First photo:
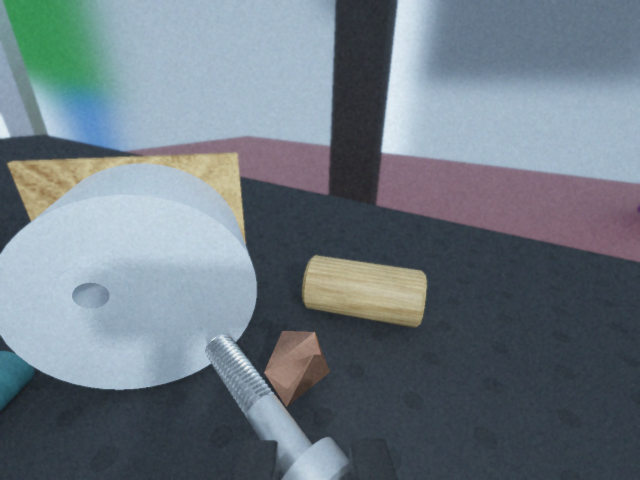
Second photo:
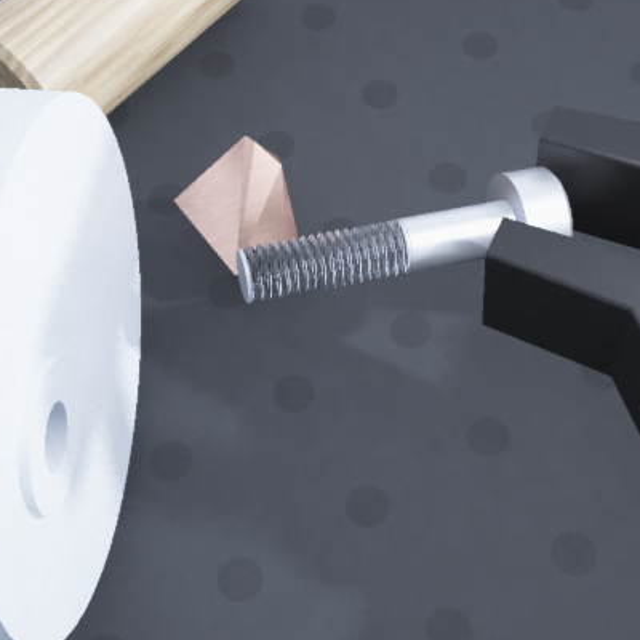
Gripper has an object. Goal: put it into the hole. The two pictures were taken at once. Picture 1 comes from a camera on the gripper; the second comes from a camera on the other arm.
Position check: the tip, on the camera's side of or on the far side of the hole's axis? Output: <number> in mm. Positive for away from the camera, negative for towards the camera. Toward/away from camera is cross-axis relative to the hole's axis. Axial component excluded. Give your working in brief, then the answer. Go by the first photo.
The first photo: tip at [218, 344], hole at [91, 295]
The second photo: tip at [242, 276], hole at [56, 437]
Let g be the gap along the axis, d the offset away from the first photo's camera, and s the offset to the right in the first photo
s ≈ 41.4 mm
In the first photo it looks 5.9 mm out along the axis: 0.58 g + 0.79 d - 0.22 s = 5.9
In the second photo it looks 28.5 mm out along the axis: 0.96 g + 0.23 d + 0.18 s = 28.5
Solving: g = 21.1 mm, d = 3.5 mm
=> 3.5
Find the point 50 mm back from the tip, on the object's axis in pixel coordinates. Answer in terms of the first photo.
[308, 473]
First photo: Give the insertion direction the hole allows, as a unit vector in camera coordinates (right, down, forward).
[-0.36, -0.41, 0.84]
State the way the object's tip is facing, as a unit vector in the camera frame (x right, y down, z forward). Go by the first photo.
[-0.66, -0.43, 0.62]
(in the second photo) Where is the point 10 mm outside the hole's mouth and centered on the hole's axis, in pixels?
[124, 442]
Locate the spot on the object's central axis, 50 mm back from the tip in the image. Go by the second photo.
[512, 225]
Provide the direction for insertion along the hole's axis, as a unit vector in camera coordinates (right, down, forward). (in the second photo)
[-1.00, -0.07, 0.06]
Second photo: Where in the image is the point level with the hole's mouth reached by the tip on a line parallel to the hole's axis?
[121, 268]
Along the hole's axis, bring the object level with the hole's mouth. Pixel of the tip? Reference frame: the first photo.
[214, 308]
